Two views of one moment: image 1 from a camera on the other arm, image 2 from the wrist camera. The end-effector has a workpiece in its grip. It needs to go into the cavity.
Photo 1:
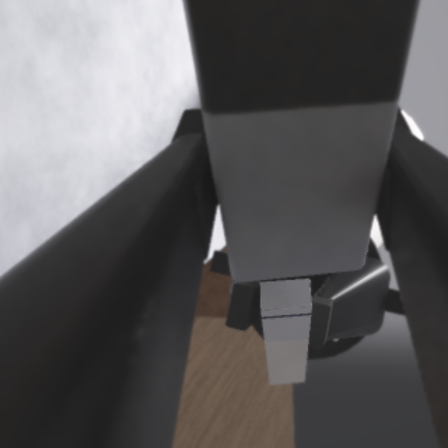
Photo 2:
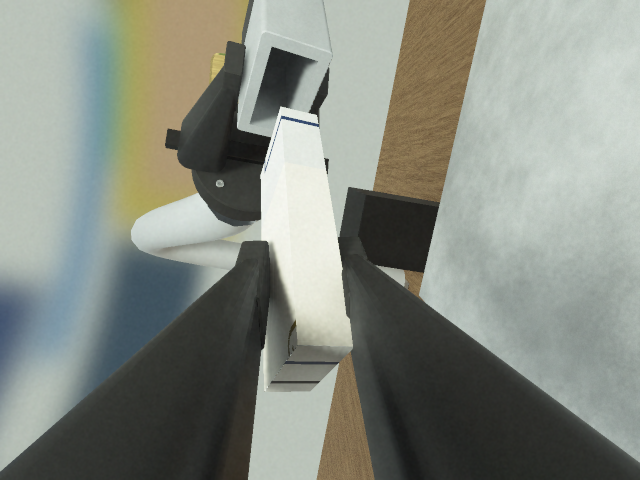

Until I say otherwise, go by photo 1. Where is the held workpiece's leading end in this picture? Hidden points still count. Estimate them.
[282, 249]

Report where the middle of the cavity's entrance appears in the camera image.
[288, 183]

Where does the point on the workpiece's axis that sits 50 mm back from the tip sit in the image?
[284, 312]

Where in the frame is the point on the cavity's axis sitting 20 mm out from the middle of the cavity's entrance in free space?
[289, 229]

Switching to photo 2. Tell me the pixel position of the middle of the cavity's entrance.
[281, 94]

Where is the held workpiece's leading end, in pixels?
[286, 146]

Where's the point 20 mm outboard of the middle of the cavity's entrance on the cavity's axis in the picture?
[282, 129]

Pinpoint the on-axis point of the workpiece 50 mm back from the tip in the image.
[296, 261]

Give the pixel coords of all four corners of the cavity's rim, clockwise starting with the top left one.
[271, 46], [318, 61], [288, 133], [249, 124]

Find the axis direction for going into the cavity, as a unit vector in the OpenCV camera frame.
[-0.08, -0.84, 0.54]

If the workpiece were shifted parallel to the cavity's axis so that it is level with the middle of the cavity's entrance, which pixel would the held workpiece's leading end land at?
[284, 98]

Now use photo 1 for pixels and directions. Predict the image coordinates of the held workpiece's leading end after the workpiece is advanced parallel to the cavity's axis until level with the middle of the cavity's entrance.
[281, 188]

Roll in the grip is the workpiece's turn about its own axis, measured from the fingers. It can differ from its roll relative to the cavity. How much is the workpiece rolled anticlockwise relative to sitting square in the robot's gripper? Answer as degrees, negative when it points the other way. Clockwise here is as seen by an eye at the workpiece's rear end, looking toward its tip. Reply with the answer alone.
-18

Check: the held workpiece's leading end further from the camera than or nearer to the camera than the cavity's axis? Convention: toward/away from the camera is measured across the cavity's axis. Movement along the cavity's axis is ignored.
nearer

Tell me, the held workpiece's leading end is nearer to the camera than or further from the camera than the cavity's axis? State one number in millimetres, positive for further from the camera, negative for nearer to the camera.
-1.3

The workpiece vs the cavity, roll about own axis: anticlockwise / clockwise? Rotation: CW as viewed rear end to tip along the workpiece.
anticlockwise

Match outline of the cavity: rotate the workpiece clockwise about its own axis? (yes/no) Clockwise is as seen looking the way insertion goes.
yes

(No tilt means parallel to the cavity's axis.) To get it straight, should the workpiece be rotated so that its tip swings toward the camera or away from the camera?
Away from the camera

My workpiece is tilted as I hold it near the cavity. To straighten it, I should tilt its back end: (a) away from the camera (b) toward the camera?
b

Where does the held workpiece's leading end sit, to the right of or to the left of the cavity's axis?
left

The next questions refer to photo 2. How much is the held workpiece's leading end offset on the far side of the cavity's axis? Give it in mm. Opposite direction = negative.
1.7

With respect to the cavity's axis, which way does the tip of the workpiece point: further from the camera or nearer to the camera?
further

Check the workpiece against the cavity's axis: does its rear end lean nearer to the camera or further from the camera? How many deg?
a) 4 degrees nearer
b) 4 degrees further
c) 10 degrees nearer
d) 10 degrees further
a

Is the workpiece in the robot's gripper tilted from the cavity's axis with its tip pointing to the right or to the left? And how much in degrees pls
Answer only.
left, 1 degree
